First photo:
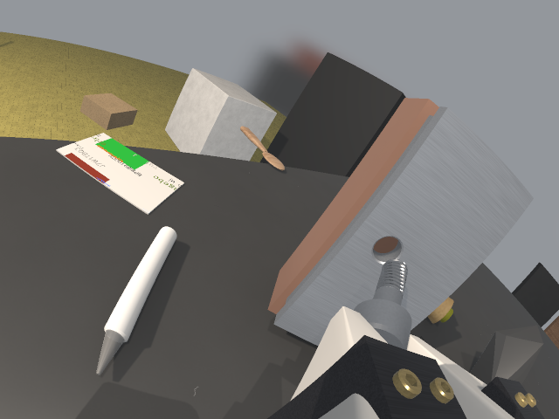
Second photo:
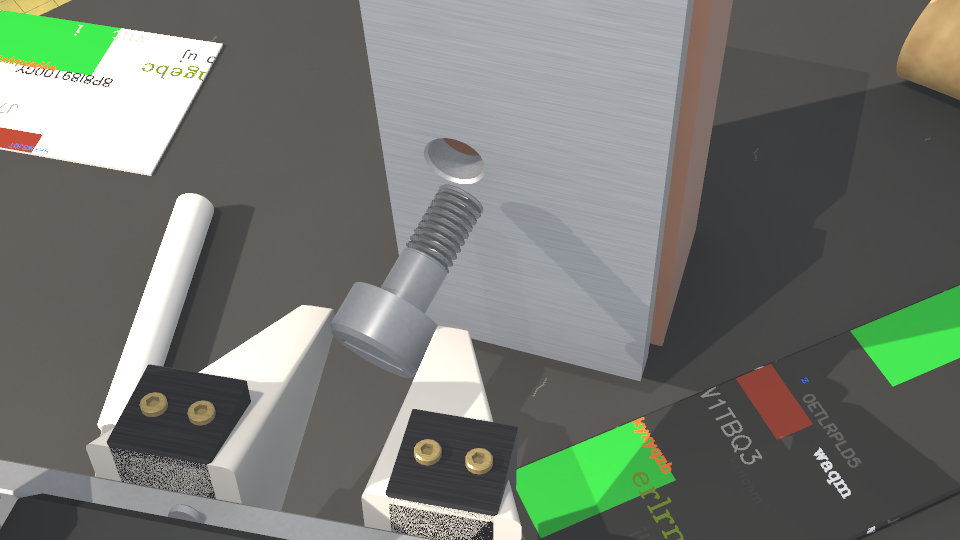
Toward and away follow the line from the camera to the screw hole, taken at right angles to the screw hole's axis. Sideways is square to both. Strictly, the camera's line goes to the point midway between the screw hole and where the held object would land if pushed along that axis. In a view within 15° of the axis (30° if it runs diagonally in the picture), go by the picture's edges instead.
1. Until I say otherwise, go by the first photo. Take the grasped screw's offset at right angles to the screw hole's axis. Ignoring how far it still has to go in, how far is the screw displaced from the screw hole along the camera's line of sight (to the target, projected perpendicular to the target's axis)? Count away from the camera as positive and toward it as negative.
+4.3 mm
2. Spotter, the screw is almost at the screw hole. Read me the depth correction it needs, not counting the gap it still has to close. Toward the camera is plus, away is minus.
+4.3 mm
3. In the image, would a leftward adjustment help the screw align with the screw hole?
Yes
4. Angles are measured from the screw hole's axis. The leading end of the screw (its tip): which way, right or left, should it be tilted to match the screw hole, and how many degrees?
Left, 19°
